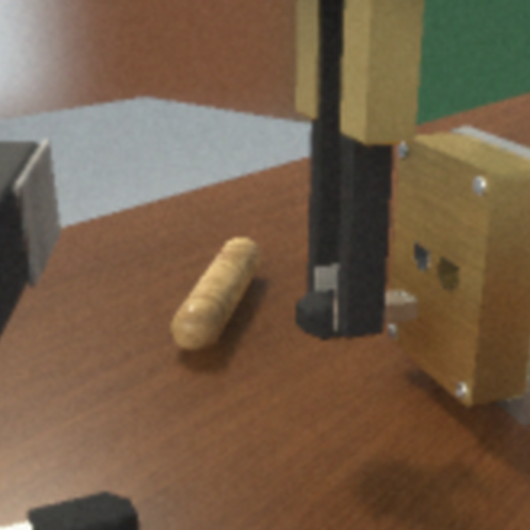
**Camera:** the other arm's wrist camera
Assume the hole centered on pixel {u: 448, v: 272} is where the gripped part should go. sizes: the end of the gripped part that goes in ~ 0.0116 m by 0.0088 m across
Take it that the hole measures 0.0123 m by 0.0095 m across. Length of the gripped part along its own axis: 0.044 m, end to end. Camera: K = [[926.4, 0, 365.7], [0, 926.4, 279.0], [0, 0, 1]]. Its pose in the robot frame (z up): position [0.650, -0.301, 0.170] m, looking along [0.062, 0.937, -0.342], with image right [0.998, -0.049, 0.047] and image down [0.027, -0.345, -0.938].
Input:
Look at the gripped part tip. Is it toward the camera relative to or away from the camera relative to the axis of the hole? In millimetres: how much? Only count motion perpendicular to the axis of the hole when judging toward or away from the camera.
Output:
Can't tell exactly from this view: somewhere between 4 mm toward and 7 mm away. A closer look or another angle would help.
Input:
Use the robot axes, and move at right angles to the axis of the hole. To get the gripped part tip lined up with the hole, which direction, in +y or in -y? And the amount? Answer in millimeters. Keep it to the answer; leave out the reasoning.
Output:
0 mm
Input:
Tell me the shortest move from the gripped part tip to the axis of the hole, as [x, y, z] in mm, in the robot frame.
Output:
[0.2, -0.4, 10.6]
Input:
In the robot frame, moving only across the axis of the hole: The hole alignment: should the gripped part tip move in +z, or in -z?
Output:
+z
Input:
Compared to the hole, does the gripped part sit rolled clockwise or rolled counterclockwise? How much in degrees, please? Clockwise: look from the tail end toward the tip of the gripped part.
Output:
Can't tell exactly from this view: probably between 8.0° clockwise and 40.0° counterclockwise. I'd look again from closer, or from another side.
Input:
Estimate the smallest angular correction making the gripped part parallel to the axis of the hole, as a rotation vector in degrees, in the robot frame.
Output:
[0, 0, 0]
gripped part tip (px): (410, 303)
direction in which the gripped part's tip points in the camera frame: [0.91, -0.11, 0.41]
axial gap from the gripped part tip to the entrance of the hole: 15 mm
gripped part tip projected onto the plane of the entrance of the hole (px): (445, 298)
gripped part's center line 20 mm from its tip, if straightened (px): (361, 309)
